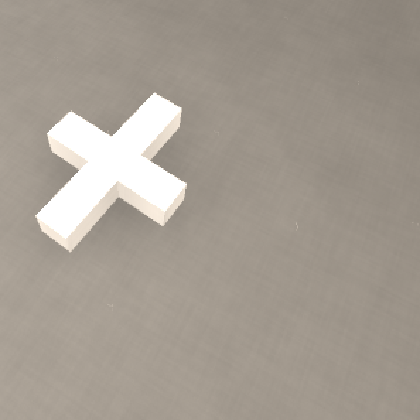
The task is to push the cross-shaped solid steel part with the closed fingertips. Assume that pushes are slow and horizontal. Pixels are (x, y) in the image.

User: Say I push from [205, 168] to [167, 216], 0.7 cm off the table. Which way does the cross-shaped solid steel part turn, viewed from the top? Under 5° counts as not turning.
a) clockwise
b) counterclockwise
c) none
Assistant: a

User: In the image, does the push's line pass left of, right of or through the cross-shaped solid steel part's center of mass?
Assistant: Right of it
